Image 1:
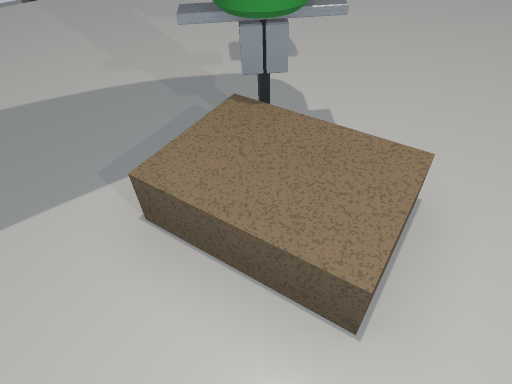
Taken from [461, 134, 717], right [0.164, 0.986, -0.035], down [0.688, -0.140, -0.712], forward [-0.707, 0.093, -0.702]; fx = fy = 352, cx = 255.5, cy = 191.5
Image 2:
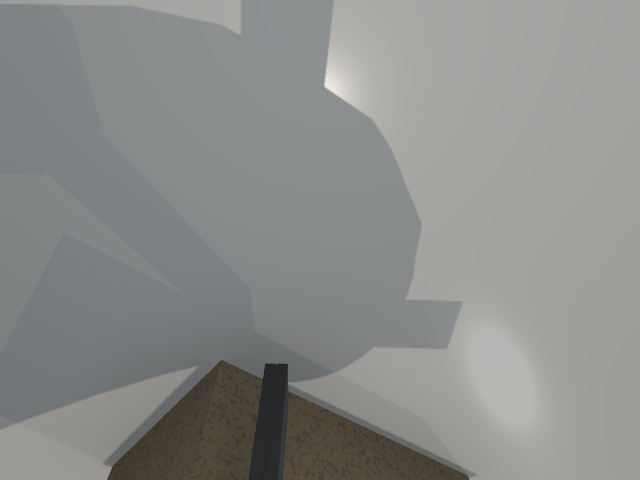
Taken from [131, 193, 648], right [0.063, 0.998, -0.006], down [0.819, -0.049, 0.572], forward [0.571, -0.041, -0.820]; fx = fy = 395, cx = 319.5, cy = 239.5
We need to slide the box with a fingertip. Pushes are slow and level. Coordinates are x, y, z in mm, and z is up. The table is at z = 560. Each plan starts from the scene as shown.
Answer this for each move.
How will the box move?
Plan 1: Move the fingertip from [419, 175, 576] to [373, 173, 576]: It slides, and turns counterclockwise by about 15° (seen from above).
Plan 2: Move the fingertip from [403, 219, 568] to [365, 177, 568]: It slides, and turns clockwise by about 10° (seen from above).
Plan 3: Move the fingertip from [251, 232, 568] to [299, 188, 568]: It slides along with almost no turn.
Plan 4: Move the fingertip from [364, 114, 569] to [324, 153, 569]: It slides, and turns clockwise by about 15° (seen from above).
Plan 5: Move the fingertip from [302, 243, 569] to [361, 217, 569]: It slides, and turns clockwise by about 30° (seen from above).
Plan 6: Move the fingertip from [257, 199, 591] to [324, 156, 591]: It slides, and turns counterclockwise by about 10° (seen from above).
